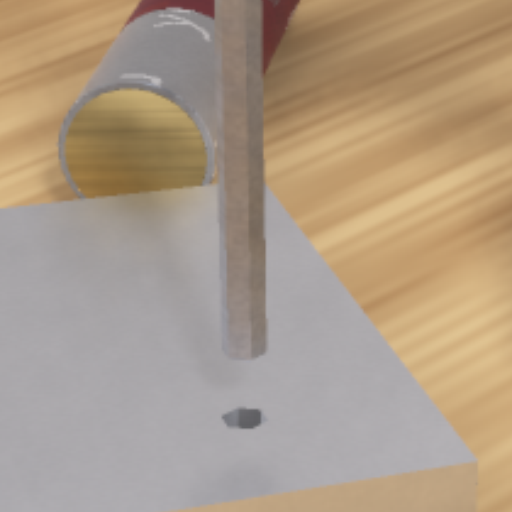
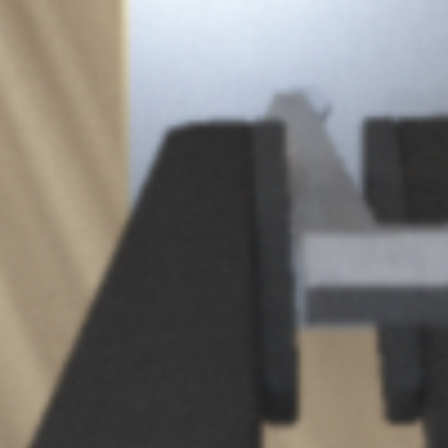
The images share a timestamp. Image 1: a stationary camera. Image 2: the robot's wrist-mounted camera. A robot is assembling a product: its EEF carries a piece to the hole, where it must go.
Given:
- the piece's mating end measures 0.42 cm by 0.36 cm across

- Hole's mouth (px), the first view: [244, 418]
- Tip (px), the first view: [244, 352]
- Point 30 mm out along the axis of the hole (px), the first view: [247, 114]
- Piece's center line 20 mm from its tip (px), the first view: [240, 148]
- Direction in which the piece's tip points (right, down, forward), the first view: [-0.03, 0.95, 0.32]
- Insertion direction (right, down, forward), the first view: [-0.06, 0.95, 0.31]
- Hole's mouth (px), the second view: [305, 109]
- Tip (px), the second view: [290, 114]
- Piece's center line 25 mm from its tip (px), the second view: [305, 152]
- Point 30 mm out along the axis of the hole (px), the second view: [327, 165]
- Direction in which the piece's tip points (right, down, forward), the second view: [0.04, 0.07, 1.00]
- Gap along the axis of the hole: 7.5 mm
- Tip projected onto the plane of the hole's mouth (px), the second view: [286, 102]
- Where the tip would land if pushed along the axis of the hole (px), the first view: [243, 426]
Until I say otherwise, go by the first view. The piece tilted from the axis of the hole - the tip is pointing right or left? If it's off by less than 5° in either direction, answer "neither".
neither
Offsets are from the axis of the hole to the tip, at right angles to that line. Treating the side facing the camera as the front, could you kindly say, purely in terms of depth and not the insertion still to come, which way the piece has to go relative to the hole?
Toward the back
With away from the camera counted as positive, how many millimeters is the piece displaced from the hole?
-1.6 mm
